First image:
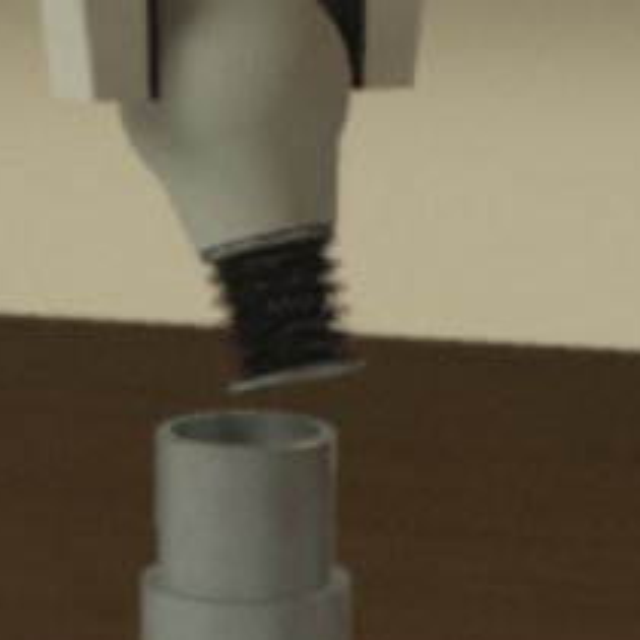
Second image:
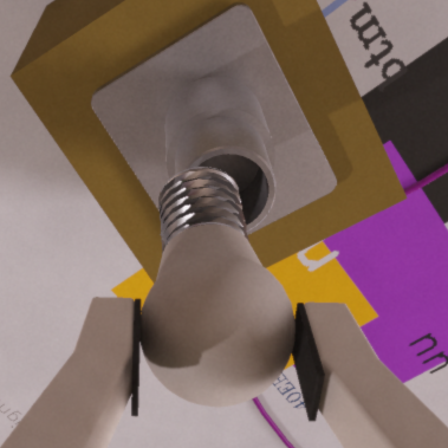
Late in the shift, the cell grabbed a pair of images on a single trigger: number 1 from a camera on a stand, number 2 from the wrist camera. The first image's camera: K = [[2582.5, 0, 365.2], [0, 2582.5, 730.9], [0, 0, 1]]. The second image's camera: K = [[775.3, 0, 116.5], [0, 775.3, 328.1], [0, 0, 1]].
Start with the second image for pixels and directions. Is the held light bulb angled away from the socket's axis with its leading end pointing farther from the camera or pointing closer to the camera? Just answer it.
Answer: closer
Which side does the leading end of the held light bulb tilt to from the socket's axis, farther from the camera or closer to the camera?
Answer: closer
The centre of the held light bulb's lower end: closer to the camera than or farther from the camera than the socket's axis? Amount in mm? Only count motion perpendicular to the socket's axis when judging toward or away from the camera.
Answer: closer, 2.9 mm
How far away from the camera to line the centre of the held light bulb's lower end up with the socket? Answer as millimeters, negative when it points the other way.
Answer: +2.9
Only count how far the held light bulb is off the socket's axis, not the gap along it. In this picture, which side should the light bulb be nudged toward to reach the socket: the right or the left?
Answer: It should be nudged toward the right.
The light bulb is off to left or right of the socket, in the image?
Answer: Left
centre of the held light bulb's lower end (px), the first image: (298, 382)
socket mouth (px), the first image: (245, 429)
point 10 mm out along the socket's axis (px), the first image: (245, 344)
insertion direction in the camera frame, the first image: [-0.01, 0.95, 0.32]
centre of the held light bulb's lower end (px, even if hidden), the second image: (198, 196)
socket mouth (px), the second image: (226, 193)
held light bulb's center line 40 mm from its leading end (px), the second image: (219, 352)
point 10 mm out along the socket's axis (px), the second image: (230, 214)
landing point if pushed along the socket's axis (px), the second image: (197, 186)
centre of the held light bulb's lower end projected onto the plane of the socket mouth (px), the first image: (297, 425)
